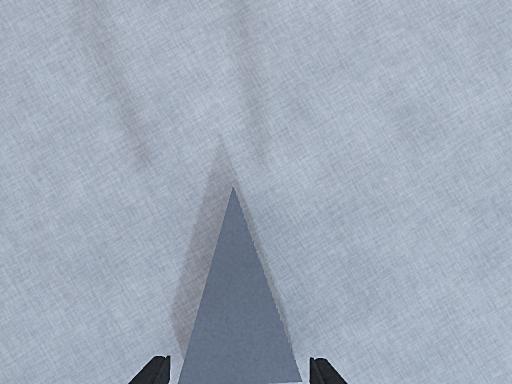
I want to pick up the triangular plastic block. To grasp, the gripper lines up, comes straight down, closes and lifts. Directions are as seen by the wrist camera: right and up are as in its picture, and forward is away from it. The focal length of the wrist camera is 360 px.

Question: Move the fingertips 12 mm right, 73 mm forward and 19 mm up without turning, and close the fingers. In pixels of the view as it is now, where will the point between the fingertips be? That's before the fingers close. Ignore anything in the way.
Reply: (264, 282)

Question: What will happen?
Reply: A finger hits the triangular plastic block on the way in.
